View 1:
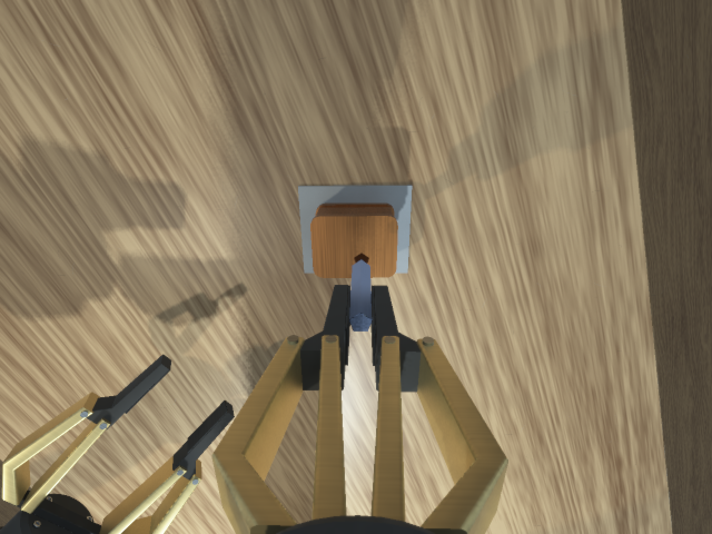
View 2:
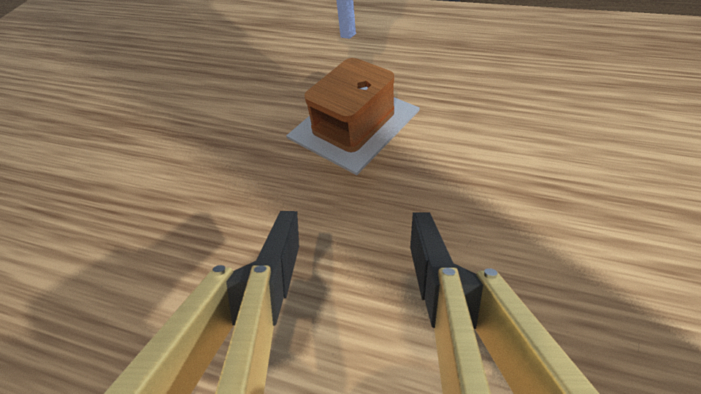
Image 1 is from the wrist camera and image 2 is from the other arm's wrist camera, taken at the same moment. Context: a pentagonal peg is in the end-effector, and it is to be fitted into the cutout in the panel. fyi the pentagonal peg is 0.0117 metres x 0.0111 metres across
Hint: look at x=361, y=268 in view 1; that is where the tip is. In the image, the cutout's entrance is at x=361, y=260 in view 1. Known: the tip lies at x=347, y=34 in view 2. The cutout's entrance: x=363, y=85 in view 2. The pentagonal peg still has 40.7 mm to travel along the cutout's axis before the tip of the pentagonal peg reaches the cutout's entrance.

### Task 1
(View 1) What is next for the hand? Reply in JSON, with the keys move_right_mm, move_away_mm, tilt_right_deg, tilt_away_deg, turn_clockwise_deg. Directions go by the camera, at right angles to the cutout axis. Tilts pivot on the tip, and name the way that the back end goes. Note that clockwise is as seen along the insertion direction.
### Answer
{"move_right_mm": 0.3, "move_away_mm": 11.6, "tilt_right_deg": 0, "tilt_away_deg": 0, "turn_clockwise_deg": -1}
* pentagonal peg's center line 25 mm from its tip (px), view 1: x=361, y=285
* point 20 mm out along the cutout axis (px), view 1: x=361, y=271
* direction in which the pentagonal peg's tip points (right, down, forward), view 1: [0.02, -0.40, 0.92]
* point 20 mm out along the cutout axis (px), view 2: x=362, y=63
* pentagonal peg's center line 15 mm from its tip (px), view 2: x=345, y=15
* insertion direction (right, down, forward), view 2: [0.09, 0.62, 0.78]
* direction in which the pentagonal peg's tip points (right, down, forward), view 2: [0.09, 0.62, 0.78]
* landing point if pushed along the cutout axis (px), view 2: x=352, y=80
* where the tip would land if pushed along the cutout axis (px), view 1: x=361, y=246
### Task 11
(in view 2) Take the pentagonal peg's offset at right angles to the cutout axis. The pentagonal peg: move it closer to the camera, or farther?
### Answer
Closer
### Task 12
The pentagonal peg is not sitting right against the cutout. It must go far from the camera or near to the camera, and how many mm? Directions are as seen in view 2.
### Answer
Near to the camera, by 7.4 mm.
